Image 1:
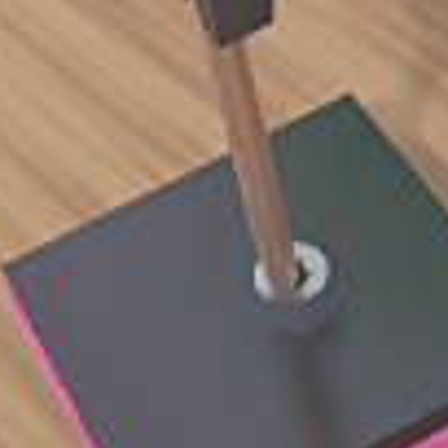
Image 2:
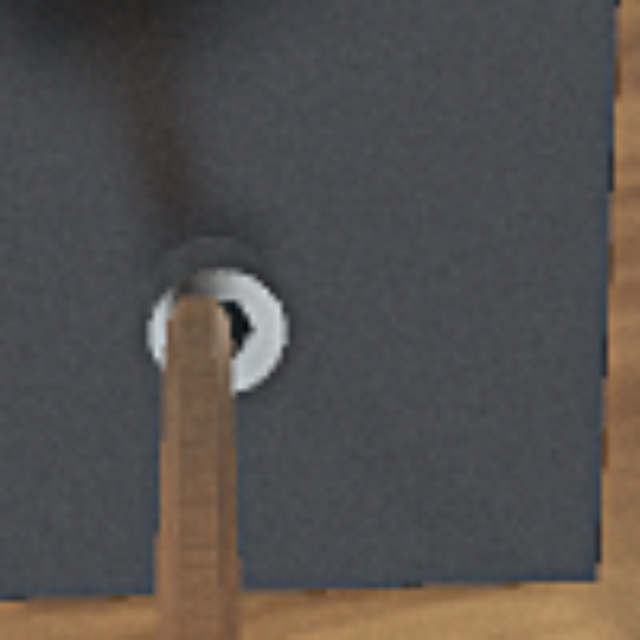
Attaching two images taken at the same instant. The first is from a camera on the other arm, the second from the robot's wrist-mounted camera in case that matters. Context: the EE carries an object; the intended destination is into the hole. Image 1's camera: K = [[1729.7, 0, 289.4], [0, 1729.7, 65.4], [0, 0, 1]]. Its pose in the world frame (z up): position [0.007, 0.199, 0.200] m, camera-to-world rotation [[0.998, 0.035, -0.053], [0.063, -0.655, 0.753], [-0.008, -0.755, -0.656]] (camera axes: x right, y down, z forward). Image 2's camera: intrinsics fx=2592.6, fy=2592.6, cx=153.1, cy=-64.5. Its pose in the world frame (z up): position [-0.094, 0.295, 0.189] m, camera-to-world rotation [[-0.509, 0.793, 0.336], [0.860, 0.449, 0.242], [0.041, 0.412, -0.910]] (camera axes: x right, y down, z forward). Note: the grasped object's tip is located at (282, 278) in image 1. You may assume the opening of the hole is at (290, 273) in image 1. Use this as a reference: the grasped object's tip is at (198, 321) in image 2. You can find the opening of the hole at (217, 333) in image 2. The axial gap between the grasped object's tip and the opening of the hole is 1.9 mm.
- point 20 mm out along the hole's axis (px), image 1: (268, 180)
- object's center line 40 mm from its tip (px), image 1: (235, 92)
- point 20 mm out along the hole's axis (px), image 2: (235, 449)
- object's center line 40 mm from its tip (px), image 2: (197, 574)
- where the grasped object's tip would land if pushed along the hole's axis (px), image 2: (197, 311)
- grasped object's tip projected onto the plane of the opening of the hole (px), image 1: (284, 286)
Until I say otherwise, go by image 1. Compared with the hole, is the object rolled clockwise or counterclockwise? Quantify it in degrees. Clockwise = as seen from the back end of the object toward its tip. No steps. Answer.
clockwise, 1 deg
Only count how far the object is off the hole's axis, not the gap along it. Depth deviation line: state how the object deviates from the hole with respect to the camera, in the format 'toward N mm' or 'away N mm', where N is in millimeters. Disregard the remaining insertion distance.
toward 2 mm
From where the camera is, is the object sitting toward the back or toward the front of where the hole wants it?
front
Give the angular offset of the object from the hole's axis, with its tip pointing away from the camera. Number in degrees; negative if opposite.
3
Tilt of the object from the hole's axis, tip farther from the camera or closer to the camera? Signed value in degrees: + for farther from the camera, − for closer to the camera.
3
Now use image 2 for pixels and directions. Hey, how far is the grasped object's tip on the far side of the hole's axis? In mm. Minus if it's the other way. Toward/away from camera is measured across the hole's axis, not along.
-2
